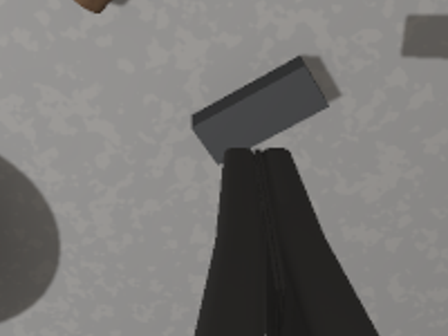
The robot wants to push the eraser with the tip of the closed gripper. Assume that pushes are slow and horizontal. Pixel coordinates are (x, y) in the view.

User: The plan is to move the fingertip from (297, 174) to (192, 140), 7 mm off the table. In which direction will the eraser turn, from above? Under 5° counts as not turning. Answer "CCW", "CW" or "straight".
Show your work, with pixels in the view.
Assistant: In the view, it goes mostly left.
The center of mass is at (258, 110).
The push's line passes below the center of mass.
Pushing left, below the center of mass, turns it clockwise.
Answer: CW
